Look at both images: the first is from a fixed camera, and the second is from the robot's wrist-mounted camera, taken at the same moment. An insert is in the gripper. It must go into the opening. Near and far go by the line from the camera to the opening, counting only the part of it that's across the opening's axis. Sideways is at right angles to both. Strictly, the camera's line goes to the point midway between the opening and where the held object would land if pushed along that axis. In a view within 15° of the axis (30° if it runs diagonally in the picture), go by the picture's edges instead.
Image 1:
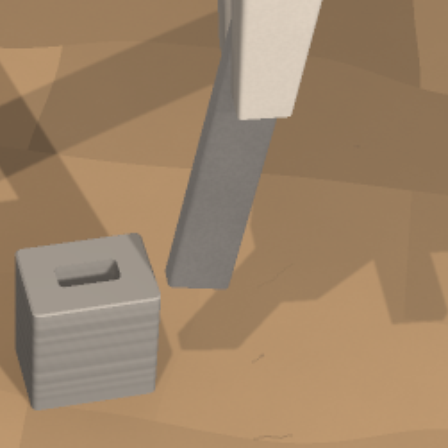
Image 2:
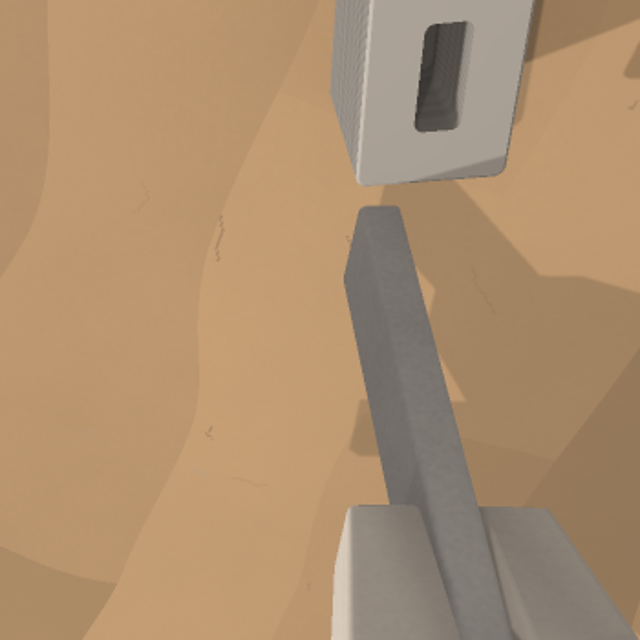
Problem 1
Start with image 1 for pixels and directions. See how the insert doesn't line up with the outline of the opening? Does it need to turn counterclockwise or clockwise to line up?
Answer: counterclockwise
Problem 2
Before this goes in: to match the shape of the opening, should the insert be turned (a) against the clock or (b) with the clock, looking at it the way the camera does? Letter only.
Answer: a
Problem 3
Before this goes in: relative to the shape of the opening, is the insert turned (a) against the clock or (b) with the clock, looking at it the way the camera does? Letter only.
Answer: b
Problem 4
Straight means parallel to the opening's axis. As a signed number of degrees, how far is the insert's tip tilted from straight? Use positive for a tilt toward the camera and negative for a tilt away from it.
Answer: +3.2°
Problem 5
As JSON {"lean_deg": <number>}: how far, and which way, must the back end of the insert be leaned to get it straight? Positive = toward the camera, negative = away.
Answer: {"lean_deg": 3.2}
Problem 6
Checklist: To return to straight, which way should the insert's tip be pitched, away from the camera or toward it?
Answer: The tip should be pitched 3.2° away from the camera.
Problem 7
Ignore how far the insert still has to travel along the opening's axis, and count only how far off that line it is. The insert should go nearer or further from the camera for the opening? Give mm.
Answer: Further, 1.3 mm.
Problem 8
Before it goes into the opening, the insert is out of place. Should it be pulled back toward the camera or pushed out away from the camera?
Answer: Pushed out
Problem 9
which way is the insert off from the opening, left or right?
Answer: right
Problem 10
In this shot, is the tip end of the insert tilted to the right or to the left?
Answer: It's tilted to the left.
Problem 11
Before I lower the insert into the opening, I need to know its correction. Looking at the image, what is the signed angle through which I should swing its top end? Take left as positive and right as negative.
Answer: 8.2°
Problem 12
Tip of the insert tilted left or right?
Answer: Left
